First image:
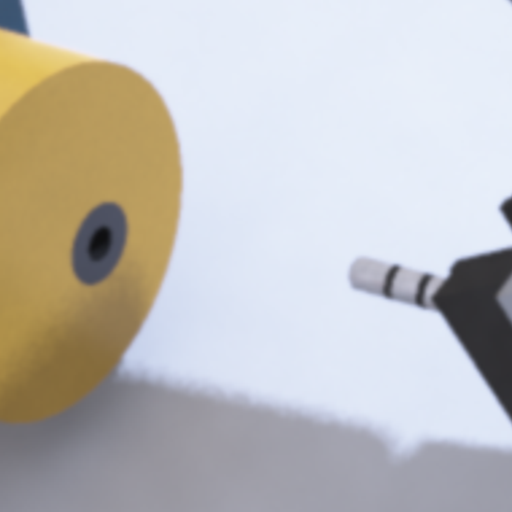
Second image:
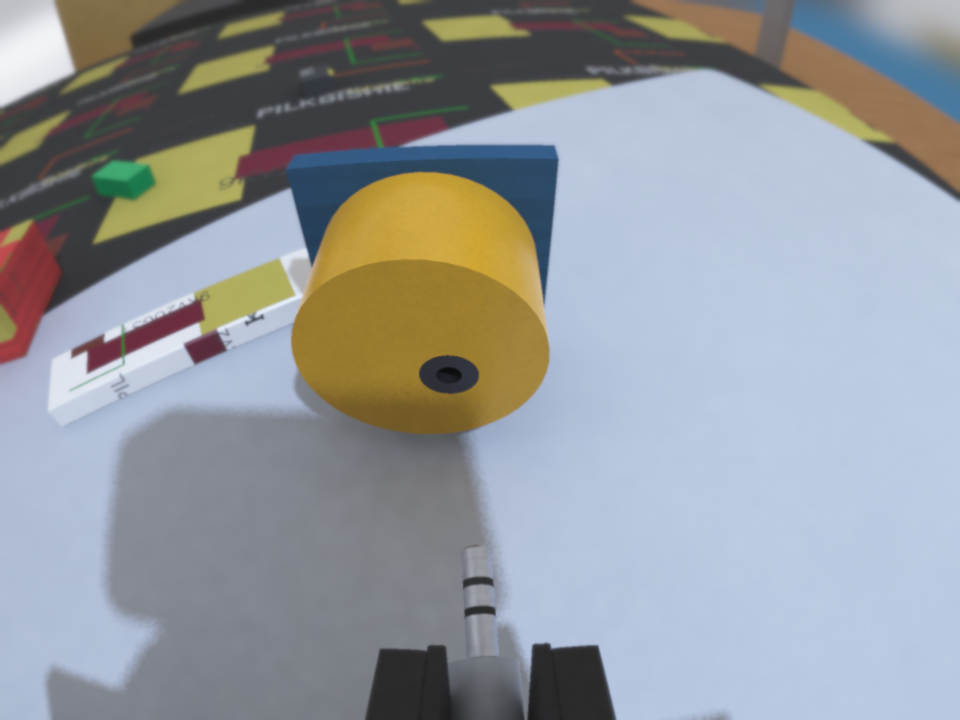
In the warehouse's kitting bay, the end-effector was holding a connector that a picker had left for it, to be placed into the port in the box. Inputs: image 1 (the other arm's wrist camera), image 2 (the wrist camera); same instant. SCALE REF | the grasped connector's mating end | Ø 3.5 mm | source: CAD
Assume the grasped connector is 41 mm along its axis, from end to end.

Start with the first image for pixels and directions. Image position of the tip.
[353, 271]

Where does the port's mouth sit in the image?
[99, 243]

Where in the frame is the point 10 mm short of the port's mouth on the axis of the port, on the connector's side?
[171, 270]

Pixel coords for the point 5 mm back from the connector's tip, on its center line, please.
[398, 283]

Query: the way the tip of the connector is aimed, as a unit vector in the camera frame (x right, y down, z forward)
[-0.88, -0.23, 0.42]

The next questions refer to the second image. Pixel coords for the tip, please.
[475, 548]

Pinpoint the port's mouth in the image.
[449, 375]

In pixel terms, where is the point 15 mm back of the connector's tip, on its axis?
[484, 671]

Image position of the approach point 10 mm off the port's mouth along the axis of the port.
[447, 427]

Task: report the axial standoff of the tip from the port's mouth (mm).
30.5

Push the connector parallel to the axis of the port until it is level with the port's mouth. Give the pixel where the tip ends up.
[475, 355]

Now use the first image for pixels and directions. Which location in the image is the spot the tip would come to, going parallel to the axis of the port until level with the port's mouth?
[116, 189]

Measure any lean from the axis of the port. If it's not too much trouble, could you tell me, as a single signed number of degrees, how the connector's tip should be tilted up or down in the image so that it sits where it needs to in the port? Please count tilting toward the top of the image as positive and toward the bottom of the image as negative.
+3°

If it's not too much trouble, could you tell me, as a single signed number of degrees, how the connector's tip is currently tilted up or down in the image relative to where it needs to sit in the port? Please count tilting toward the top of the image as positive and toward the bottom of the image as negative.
-3°
